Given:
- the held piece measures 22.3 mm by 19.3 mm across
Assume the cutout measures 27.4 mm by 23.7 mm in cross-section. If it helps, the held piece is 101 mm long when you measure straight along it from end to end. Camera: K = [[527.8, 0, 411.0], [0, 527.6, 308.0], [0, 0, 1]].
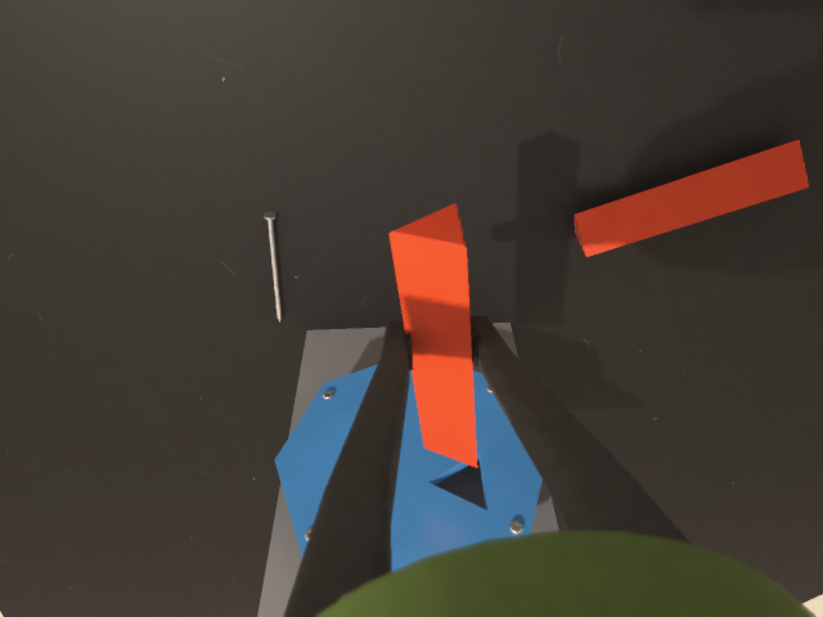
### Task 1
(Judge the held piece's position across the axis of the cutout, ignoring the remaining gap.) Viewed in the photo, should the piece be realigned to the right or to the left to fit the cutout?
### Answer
Right

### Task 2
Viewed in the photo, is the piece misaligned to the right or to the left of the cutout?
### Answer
Left

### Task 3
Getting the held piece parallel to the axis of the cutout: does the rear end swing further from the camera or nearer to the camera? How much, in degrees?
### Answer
0 deg

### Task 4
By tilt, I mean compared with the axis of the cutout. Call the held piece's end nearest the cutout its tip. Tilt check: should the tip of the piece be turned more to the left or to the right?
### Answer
left

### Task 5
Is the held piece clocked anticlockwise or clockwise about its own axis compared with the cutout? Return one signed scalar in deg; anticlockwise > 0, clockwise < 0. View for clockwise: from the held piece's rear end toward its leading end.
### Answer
+2
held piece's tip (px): (457, 445)
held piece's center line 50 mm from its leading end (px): (449, 358)
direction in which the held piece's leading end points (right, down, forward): [0.11, 0.74, 0.66]
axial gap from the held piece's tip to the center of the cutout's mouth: 26.8 mm
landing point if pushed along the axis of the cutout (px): (455, 480)
